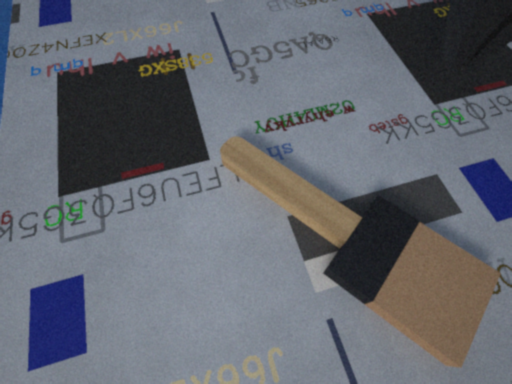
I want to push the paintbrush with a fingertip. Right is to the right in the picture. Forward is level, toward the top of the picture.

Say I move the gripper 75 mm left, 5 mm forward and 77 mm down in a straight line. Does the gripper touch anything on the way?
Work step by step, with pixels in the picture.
Path of the gripper's tip: (455, 61) to (281, 147)
Height above the table: 70 mm to -8 mm
After 97 mm, a finger hits the table at (290, 134).
Answer: Yes
